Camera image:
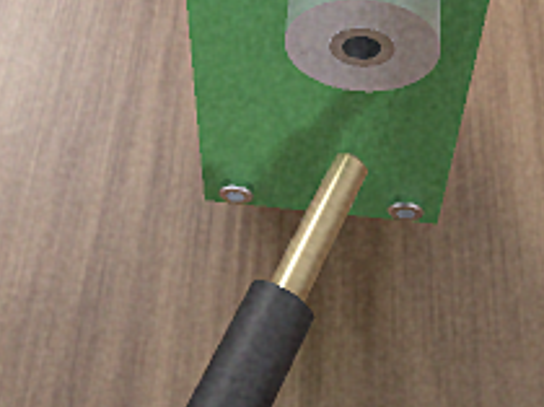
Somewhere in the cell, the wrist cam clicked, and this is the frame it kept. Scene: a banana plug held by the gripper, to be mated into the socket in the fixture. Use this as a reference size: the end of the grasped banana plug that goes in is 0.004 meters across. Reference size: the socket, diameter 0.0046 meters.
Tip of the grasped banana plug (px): (353, 161)
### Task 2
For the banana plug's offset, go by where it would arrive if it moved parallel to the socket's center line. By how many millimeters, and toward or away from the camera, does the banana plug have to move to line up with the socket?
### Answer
2 mm toward the camera.
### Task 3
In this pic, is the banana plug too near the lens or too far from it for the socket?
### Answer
Too far
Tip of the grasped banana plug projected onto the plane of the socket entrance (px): (357, 57)
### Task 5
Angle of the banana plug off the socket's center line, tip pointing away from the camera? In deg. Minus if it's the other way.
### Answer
-0.2
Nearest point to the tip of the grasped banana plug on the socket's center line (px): (357, 151)
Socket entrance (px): (361, 47)
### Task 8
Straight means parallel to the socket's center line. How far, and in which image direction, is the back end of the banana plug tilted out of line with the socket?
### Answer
21.2° to the left
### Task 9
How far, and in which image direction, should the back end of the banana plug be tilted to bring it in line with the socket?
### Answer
21.2° to the right
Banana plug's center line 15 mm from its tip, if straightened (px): (347, 290)
